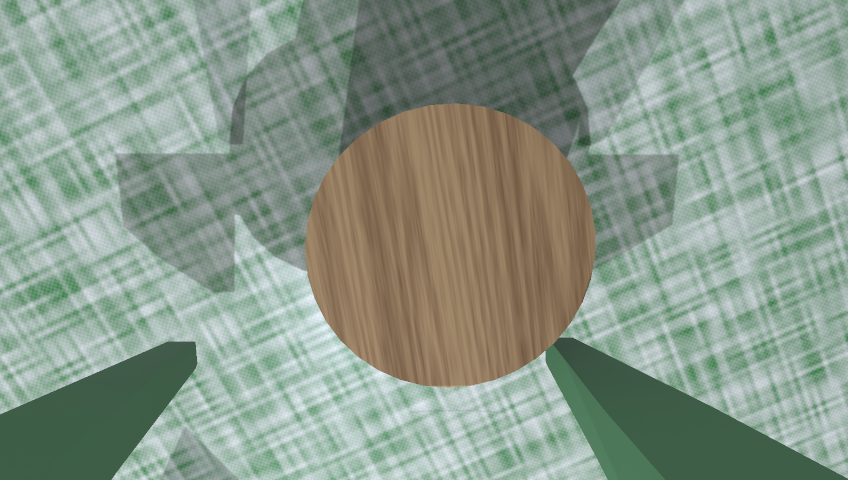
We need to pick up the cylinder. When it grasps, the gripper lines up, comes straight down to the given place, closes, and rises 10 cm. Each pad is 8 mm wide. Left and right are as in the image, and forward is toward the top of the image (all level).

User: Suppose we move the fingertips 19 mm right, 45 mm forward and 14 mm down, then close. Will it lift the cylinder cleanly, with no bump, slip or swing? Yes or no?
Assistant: Yes

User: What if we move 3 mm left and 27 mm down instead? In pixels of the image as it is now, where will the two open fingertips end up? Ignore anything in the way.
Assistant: (219, 318) and (516, 315)

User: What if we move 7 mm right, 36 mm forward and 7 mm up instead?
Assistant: (202, 223) and (586, 222)
